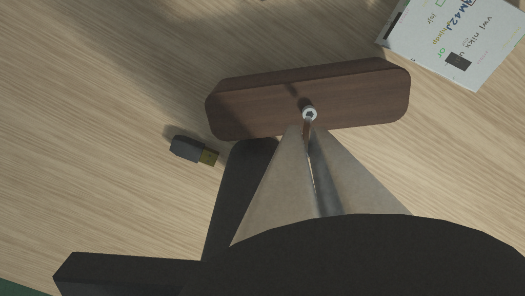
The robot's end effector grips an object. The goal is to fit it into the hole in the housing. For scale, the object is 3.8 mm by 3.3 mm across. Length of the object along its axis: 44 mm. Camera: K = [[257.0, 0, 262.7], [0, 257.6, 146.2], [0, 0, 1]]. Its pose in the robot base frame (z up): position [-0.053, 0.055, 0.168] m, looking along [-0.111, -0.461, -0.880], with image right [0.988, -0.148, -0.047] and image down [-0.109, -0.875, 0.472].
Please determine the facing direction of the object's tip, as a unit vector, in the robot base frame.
[0.13, -0.07, -0.99]
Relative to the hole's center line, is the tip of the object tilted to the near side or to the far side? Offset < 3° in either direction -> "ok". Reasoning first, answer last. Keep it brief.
Tip at (308, 118)
30 mm back along its center line: (305, 141)
If it were straight, that would be at (315, 145)
The difference has a component of 6.1 px to the near side
At about 2.07 px/mm, that's 6.1 / 2.07 = 2.9 mm
Its tail end leans asin(2.9 / 30) = 6° that way, so its tip points to the far side
Final answer: Far side
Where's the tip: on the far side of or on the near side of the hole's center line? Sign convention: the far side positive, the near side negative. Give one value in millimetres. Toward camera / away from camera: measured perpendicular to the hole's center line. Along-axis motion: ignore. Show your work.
Tip at (308, 118), hole at (309, 114)
Gap along the axis ≈ 4.9 mm
Pushed straight in, it lands at (307, 115)
Its miss has a component of 0.1 px to the far side
Scale that way ≈ 1.7 px/mm
Offset = 0.1 / 1.7 = 0.1 mm
Final answer: 0.1
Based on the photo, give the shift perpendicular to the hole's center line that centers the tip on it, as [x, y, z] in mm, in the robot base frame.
[1.4, 0.3, 0.0]
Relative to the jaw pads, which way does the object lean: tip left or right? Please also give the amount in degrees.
8° right
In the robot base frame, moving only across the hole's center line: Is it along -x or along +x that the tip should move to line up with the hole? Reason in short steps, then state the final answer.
Move right ≈ 1.4 mm, along [0.98, 0.20, 0.00]
Move to the far side ≈ 0.0 mm, along [0.20, -0.98, 0.00]
x: 1.4 × 0.98 + 0.0 × 0.2 = 1.4 mm
Final answer: +x
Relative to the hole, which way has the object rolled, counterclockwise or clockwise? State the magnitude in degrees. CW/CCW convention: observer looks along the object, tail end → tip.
Hard to tell from this view: probably between 38° clockwise and 2° clockwise. A closer look or another angle would help.
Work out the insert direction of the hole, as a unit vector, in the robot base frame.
[0.00, 0.00, -1.00]
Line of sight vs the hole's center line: 22°
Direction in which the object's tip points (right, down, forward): [0.19, -0.42, 0.89]
